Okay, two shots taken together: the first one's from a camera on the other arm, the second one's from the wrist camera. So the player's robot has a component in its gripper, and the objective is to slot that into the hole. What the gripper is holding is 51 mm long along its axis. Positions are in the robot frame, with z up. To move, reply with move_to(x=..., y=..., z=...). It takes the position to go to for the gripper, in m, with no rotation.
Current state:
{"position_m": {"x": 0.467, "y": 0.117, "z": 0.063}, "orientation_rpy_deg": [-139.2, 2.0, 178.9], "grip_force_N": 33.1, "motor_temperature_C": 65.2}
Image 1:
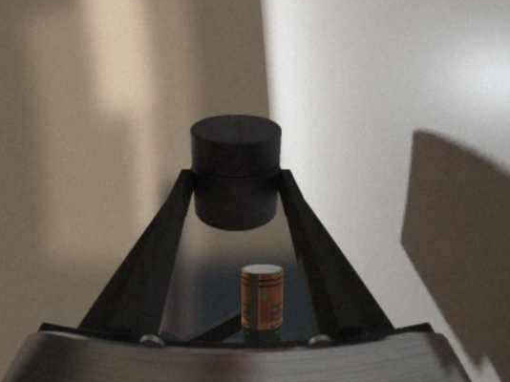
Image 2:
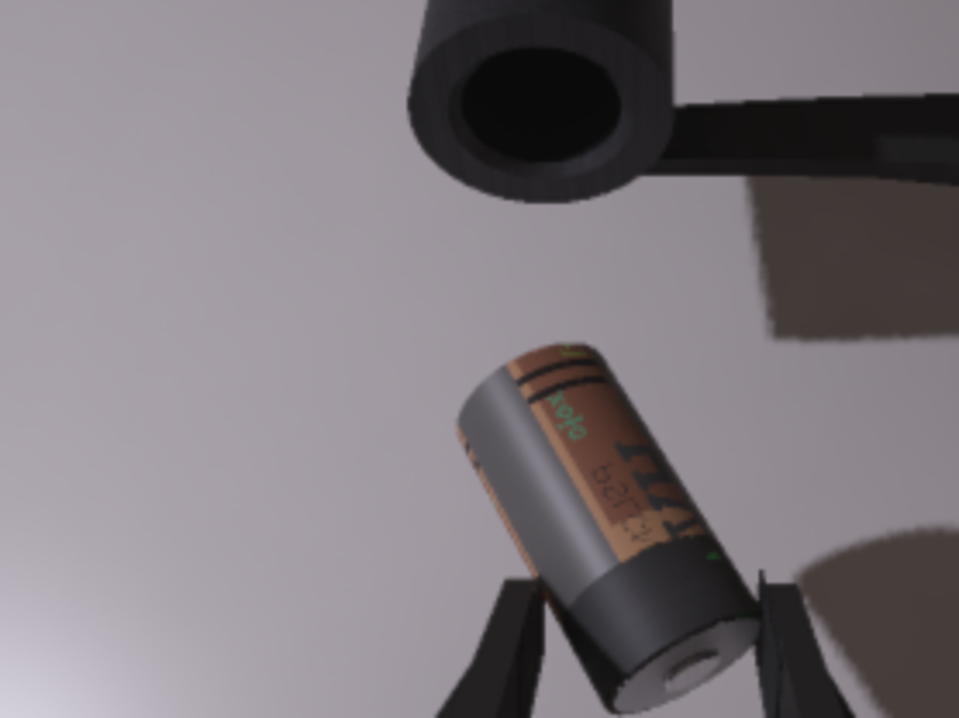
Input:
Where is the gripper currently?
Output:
{"x": 0.467, "y": 0.117, "z": 0.063}
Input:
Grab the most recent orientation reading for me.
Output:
[-139.2, 2.0, 178.9]
